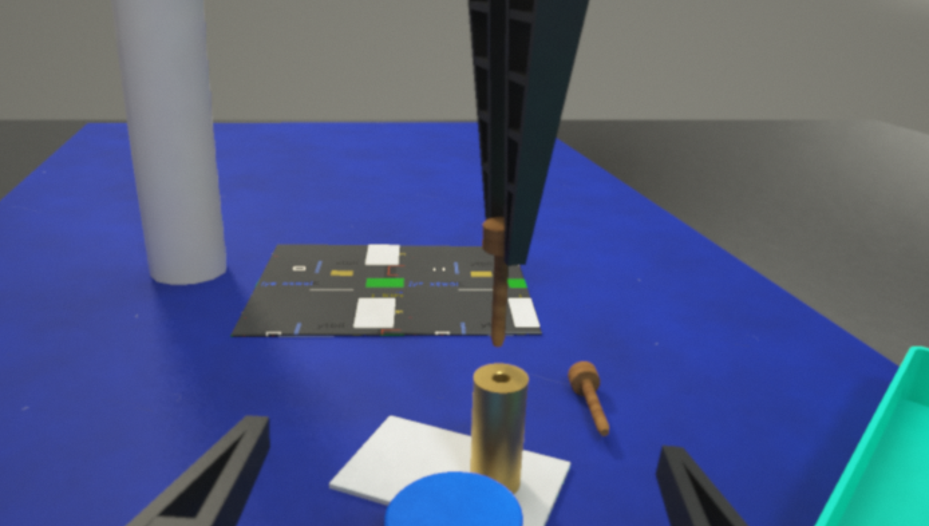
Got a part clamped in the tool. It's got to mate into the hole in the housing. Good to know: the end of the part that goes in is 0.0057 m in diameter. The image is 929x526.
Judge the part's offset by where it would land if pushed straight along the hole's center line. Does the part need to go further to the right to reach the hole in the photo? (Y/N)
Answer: Y
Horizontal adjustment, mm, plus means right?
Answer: 2.1 mm
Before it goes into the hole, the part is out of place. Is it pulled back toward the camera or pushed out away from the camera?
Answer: Pushed out
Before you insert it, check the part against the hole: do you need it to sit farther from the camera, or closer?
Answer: Closer
